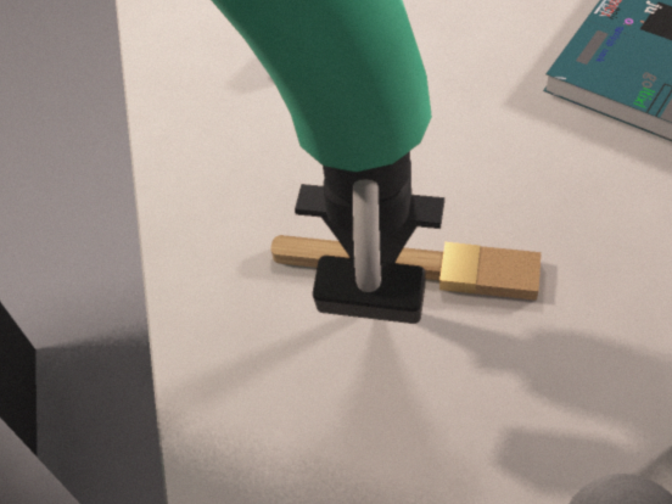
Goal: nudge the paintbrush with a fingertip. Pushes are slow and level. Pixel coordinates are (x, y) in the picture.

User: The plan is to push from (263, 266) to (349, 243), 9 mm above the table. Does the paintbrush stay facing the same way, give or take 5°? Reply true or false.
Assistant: false
